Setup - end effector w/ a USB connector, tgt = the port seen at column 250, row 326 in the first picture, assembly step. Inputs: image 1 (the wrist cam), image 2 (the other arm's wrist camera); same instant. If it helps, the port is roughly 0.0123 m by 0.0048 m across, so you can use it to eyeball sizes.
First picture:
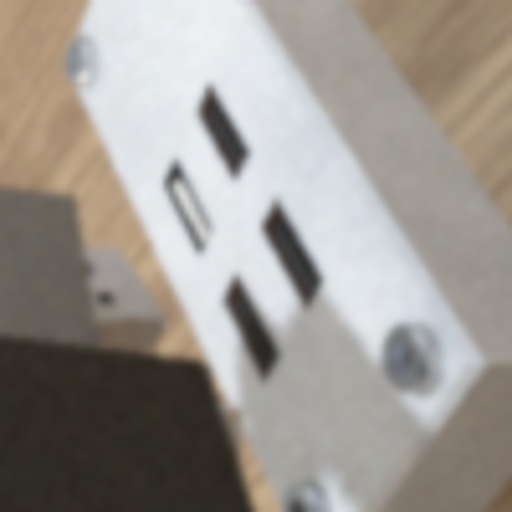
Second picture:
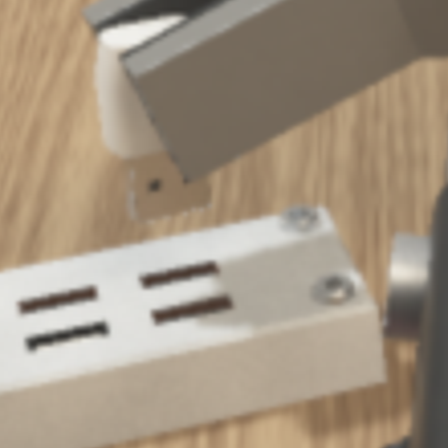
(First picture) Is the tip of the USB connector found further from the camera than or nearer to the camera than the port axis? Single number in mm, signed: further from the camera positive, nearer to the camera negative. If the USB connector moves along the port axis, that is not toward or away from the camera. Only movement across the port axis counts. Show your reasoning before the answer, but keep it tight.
The first picture: tip at [137, 298], port at [250, 326]
The second picture: tip at [170, 210], port at [192, 309]
Let g be the gap along the axis, d the offset away from the first picture's camera, and s the offset downward in the first picture
s ≈ -3.3 mm
In the first picture it looks 11.2 mm out along the axis: 0.85 g + 0.52 d + 0.01 s = 11.2
In the second picture it looks 15.3 mm out along the axis: 0.86 g - 0.41 d - 0.3 s = 15.3
Solving: g = 15.1 mm, d = -3.1 mm
Answer: -3.1

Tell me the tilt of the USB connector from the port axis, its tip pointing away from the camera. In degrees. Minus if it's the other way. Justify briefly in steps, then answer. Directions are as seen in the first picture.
If it were straight, the USB connector would be seen about 62° from end-on
It's seen about 60° from end-on
Its back end leans 62 - 60 = 2° nearer to the camera, so its tip points further from the camera
Answer: 2

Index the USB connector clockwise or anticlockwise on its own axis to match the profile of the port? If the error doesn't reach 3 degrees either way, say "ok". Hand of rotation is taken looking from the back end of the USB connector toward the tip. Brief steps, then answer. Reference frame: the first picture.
Across its tip, its midline runs from [132, 315] to [143, 280]
Matched to the port, that would run from [130, 313] to [145, 283]
So it's rolled about 10° anticlockwise
Answer: Clockwise

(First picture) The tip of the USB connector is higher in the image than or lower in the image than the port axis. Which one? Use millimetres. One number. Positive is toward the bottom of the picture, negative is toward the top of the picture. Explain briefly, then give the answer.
Tip at [137, 298], port at [250, 326]
Gap along the axis ≈ 15.1 mm
Pushed straight in, it lands at [264, 295]
Its miss has a component of 31.2 px toward the top of the picture
Scale that way ≈ 9.36 px/mm
Offset = 31.2 / 9.36 = 3.3 mm
Answer: -3.3

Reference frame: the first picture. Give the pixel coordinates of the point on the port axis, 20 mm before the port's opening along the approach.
[82, 332]

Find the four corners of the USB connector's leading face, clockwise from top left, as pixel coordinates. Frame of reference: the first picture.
[119, 246], [170, 317], [157, 352], [107, 281]

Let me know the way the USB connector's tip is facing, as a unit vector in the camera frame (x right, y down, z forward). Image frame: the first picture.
[0.92, -0.02, 0.39]

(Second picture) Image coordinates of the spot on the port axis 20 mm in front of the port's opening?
[173, 194]

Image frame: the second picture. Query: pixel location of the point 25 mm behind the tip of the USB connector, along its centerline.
[153, 56]

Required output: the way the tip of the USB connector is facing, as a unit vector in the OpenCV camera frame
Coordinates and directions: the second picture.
[0.02, 0.90, 0.44]

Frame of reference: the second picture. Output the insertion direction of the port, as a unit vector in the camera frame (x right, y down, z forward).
[0.05, 0.88, 0.47]

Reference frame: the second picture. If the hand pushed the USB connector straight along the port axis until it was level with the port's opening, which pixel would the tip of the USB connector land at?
[184, 295]
